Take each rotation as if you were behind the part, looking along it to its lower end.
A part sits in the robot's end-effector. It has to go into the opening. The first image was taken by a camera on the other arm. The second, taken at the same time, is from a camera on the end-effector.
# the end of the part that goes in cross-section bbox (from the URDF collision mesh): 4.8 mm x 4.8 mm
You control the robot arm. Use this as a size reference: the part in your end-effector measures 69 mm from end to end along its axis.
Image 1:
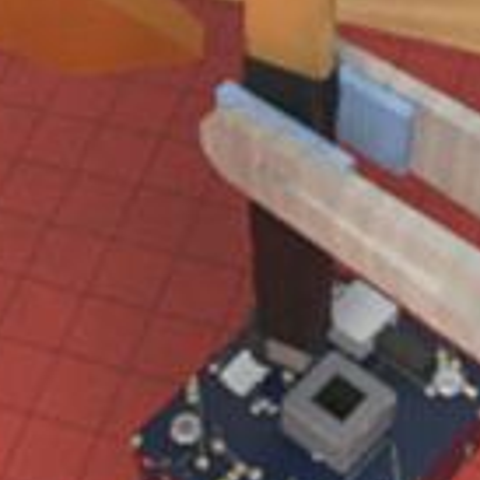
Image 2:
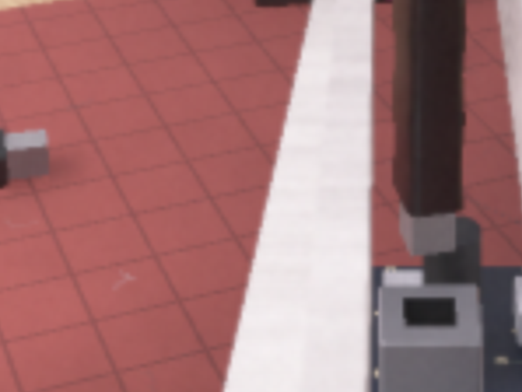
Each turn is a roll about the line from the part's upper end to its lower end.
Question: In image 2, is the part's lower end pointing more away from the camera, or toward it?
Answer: Away

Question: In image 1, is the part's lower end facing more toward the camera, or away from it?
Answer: Away

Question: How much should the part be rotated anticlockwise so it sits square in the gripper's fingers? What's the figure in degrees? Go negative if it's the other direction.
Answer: -14
